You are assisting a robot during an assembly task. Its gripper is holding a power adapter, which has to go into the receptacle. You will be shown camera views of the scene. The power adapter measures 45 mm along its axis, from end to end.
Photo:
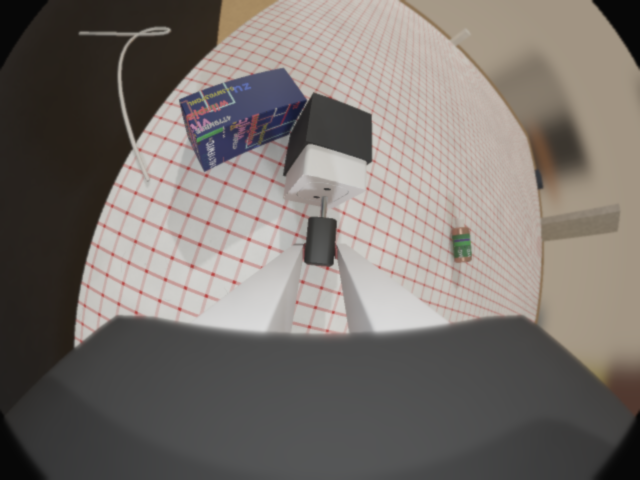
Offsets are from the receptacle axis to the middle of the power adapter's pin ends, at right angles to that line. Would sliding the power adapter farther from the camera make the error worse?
Yes
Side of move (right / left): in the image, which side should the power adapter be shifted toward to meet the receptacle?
Left
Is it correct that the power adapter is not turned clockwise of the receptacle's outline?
Yes
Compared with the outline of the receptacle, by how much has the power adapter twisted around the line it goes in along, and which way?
Anticlockwise, 22°.
